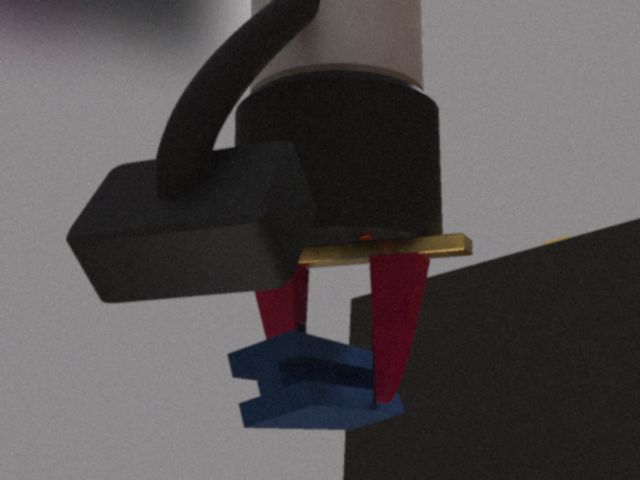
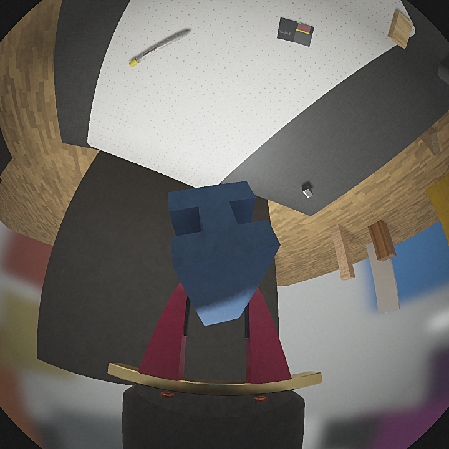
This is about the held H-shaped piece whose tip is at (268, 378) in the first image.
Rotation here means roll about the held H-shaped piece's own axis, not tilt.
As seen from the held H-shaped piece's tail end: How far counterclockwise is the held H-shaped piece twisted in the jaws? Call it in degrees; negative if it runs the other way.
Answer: -16

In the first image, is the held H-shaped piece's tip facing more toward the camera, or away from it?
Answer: Toward

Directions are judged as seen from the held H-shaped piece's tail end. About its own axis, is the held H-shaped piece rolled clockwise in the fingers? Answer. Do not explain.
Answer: Yes

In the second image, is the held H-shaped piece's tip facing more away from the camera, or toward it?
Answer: Toward

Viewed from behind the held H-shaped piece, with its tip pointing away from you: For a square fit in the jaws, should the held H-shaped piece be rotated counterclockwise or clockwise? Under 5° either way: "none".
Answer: Counterclockwise
